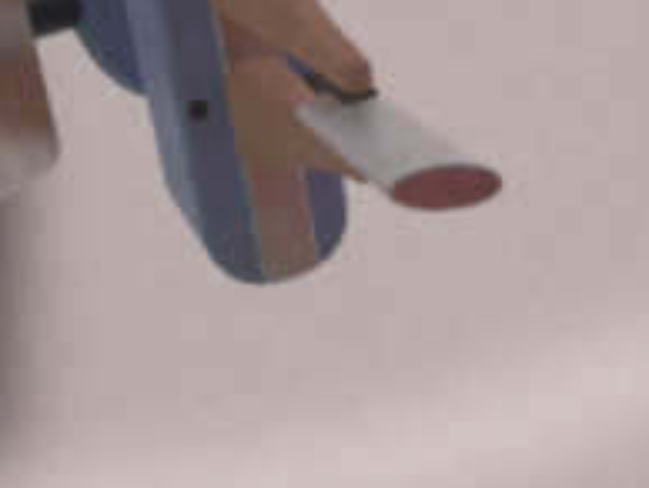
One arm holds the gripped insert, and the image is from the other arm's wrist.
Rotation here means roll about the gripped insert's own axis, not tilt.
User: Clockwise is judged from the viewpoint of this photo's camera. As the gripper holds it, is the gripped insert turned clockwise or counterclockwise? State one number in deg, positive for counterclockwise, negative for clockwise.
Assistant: -11
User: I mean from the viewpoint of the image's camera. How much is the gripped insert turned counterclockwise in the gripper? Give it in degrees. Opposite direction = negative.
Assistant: -11
